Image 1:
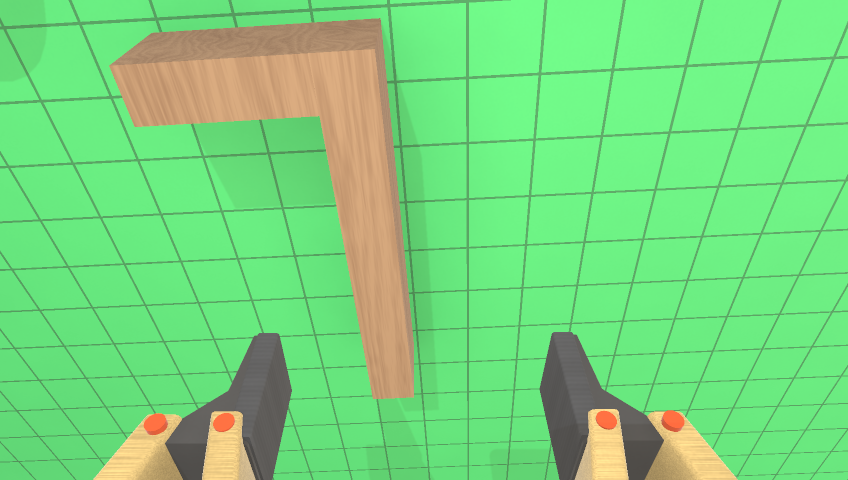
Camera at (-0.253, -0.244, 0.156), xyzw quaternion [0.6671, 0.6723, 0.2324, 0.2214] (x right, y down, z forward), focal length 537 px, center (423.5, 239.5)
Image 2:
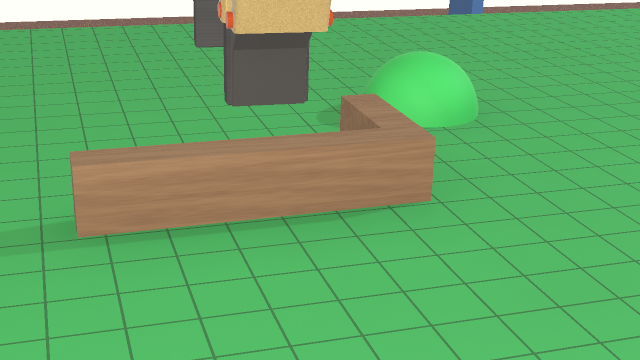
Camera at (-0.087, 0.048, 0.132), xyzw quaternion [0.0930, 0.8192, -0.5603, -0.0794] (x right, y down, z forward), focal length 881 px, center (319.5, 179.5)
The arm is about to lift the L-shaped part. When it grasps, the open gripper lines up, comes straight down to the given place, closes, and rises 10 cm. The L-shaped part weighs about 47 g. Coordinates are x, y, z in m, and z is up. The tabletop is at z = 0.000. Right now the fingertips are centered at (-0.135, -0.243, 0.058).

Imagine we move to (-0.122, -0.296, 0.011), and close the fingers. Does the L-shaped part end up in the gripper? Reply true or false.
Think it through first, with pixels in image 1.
Open fingertips: (168, 284) and (368, 284)
Their height above the table: 0.011 m
Way in: a finger hits the L-shaped part at (370, 338).
Answer: false
